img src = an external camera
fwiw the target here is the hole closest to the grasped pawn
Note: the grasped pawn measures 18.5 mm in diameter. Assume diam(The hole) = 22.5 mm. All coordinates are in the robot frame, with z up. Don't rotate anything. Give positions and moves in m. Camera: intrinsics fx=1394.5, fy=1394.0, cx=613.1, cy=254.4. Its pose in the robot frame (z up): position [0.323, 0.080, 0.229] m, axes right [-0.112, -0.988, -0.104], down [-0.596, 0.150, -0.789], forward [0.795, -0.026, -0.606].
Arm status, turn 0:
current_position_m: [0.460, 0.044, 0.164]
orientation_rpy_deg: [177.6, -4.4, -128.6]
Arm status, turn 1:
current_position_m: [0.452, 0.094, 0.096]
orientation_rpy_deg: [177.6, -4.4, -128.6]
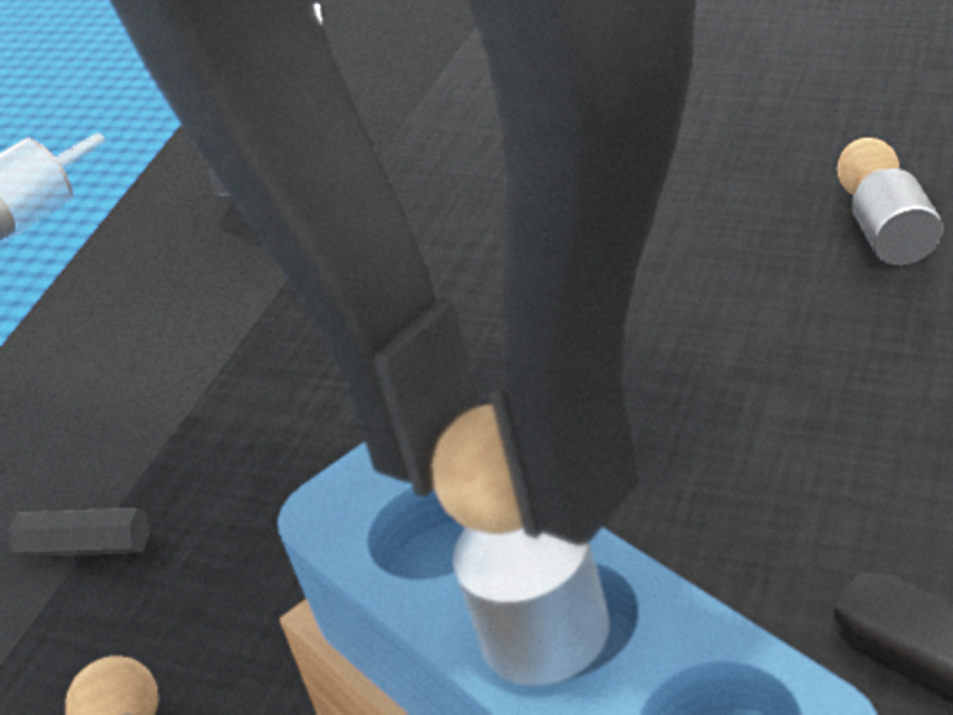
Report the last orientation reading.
[177.6, -4.4, -128.6]
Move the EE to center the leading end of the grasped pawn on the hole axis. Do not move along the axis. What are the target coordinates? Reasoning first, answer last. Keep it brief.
Now at [0.452, 0.094, 0.096]
Move by [0.005, -0.002, 0.000]
x: 0.452 + 0.005 = 0.457
y: 0.094 - 0.002 = 0.092
z: 0.096 + 0.000 = 0.096
Answer: [0.457, 0.092, 0.096]
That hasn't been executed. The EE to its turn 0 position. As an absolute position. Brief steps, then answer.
Now at [0.452, 0.094, 0.096]
Move by [0.008, -0.050, 0.068]
x: 0.452 + 0.008 = 0.460
y: 0.094 - 0.050 = 0.044
z: 0.096 + 0.068 = 0.164
Answer: [0.460, 0.044, 0.164]
